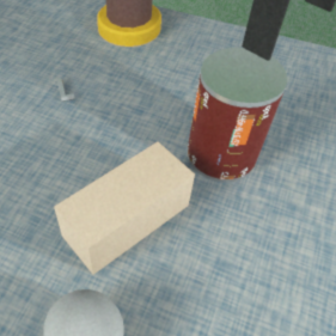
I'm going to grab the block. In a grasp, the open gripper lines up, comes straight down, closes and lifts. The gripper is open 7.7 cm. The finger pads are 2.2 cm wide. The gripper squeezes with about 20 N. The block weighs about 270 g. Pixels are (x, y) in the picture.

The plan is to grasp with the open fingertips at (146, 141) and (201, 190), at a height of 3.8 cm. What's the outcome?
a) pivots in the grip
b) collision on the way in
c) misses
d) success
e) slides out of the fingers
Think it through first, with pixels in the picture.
Way in: clear.
The fingers overlap it by 1.3 cm from their tips.
Width at the pads: 4.9 cm
Once gripped, the pads press on it head-on.
Weight: about 270 g
Center of mass: (126, 206), 5.5 cm horizontally from the middle of where it's gripped
The pads can hold that.
Answer: d
